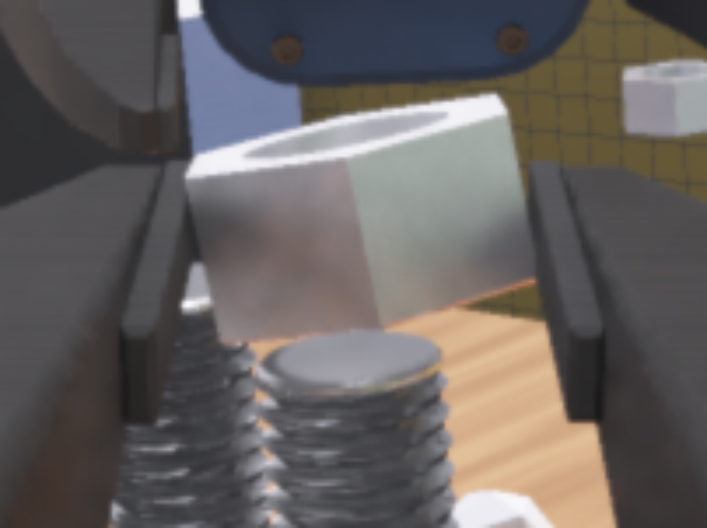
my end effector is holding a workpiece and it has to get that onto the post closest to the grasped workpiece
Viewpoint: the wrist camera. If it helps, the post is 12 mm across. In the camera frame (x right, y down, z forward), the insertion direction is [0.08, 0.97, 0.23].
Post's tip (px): (349, 356)
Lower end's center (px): (379, 297)
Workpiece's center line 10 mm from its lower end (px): (346, 138)
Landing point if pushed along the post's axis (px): (383, 350)
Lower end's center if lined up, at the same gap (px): (344, 303)
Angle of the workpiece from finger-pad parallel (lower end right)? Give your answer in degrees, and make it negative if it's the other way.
12
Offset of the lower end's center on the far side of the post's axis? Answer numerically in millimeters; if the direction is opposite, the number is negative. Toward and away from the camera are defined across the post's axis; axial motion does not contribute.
1
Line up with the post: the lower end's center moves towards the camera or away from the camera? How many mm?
Towards, 1 mm
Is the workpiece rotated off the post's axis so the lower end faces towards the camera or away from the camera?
Towards
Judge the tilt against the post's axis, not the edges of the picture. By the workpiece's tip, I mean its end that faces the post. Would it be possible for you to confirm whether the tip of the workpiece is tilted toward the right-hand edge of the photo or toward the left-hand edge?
It is tilted toward the right-hand edge.
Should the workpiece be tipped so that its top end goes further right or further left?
right
